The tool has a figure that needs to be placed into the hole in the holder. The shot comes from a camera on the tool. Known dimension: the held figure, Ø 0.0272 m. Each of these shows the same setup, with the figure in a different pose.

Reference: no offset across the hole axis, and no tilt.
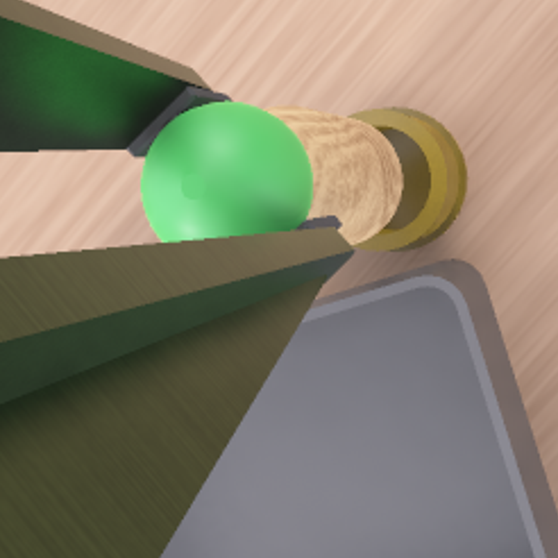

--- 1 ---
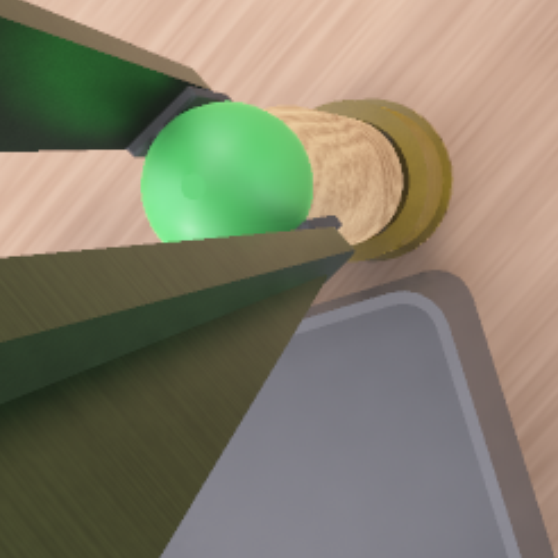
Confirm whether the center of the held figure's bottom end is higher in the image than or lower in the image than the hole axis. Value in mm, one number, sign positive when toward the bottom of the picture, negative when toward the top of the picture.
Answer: 0
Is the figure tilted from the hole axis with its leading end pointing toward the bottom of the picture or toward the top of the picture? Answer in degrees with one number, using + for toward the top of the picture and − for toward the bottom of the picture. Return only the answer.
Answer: 0
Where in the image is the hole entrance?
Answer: (348, 181)
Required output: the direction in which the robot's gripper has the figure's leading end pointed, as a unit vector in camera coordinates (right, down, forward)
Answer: [0.15, 0.00, 0.99]

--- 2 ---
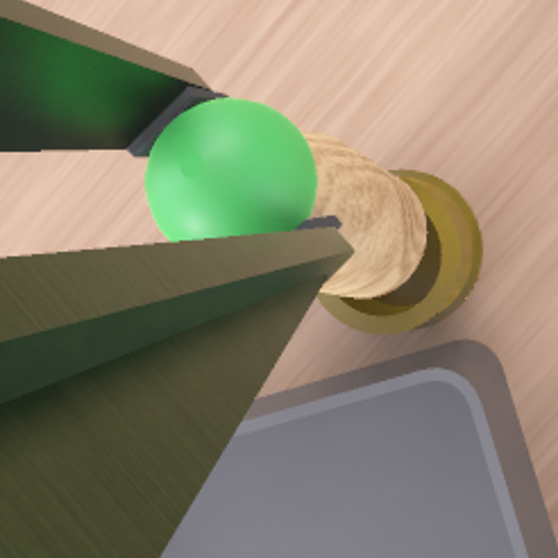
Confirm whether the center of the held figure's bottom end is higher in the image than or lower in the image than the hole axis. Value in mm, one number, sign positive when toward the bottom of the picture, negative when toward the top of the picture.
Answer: -5
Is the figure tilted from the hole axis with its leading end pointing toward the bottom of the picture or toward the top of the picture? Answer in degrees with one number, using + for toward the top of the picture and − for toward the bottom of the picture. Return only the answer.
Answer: -9
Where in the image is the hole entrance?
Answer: (381, 254)
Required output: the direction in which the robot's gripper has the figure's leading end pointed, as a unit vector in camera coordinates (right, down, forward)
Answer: [0.23, 0.19, 0.96]

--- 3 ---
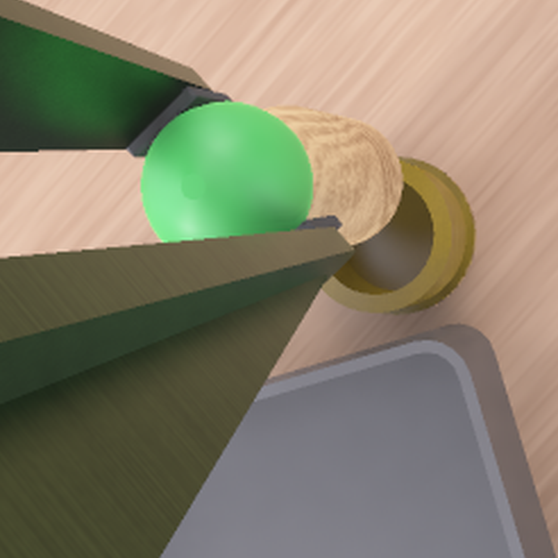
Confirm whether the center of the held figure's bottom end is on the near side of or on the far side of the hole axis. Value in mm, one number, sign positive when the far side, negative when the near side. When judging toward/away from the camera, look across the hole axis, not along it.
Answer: 5
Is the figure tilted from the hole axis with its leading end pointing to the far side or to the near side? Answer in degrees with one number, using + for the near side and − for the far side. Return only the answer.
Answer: -2
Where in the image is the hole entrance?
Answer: (374, 234)
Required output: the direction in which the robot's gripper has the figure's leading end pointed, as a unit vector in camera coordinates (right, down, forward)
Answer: [0.15, 0.00, 0.99]

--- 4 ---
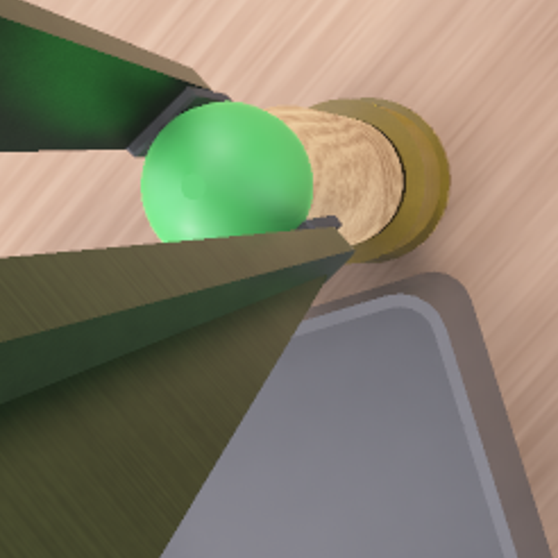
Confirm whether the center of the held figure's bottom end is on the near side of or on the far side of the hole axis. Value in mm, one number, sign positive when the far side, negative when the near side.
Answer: 0
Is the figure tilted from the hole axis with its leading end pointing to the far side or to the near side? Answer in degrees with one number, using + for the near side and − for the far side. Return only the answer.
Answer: 0
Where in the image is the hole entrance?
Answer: (343, 181)
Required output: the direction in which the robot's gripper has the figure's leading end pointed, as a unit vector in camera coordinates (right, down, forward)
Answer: [0.15, 0.00, 0.99]

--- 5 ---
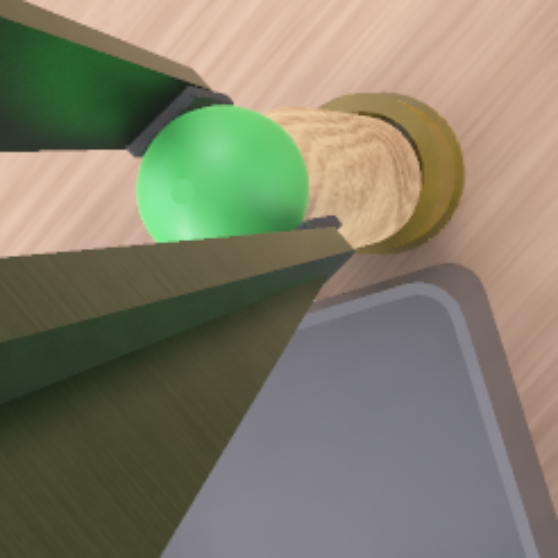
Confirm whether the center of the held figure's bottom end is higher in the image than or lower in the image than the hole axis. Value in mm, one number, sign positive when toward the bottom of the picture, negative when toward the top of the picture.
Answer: 1
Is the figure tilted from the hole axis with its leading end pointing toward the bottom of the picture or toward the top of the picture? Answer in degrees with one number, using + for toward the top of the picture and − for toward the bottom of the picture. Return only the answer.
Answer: 1
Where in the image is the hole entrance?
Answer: (362, 173)
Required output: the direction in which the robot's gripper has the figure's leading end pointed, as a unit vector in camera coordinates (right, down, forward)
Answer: [0.22, -0.01, 0.97]

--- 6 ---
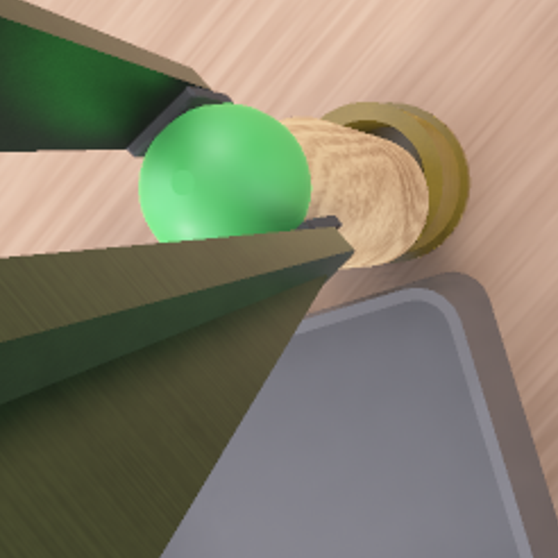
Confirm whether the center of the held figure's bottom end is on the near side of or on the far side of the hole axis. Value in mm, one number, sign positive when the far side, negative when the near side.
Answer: -4
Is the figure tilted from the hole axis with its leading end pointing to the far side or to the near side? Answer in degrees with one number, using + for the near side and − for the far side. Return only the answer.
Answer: 4
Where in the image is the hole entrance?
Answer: (365, 181)
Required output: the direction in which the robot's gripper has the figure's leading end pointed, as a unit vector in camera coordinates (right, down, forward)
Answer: [0.25, 0.06, 0.97]

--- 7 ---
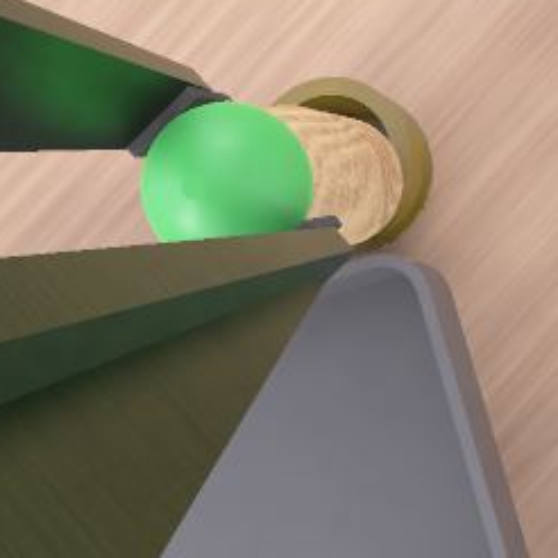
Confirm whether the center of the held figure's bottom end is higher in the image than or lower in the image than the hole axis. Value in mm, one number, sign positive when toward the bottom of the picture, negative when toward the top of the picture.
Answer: 6
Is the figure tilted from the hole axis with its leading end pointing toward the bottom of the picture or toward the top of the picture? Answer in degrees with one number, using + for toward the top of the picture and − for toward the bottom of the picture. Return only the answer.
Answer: 8
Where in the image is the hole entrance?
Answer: (329, 156)
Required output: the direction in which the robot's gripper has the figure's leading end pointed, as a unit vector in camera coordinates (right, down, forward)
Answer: [0.15, 0.00, 0.99]
